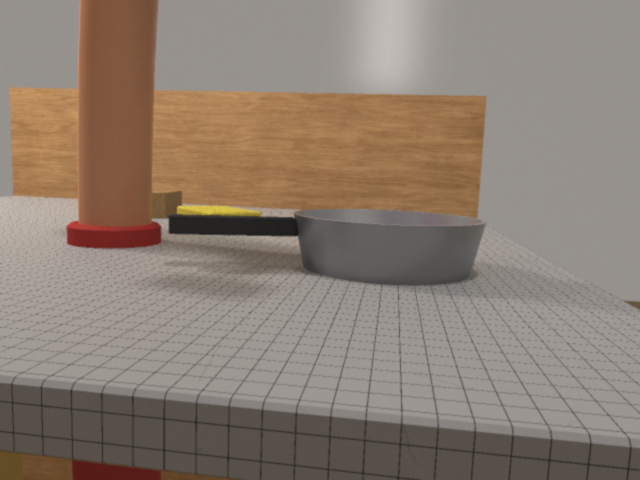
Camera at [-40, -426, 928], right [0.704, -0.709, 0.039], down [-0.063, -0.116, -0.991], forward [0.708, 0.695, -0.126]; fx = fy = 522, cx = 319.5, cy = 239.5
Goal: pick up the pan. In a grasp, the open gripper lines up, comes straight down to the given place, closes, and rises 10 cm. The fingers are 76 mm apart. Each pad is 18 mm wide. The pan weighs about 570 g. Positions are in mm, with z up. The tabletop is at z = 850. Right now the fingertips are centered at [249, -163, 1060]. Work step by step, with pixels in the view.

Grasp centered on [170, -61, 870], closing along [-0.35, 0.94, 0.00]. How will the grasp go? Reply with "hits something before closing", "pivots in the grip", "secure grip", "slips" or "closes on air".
Open fingertips: [139, 238] and [216, 246]
Their height above the table: 20 mm
Way in: clear.
The fingers overlap it by 20 mm from their tips.
They meet a corner or a slope.
That's too steep for friction to hold.
Answer: slips
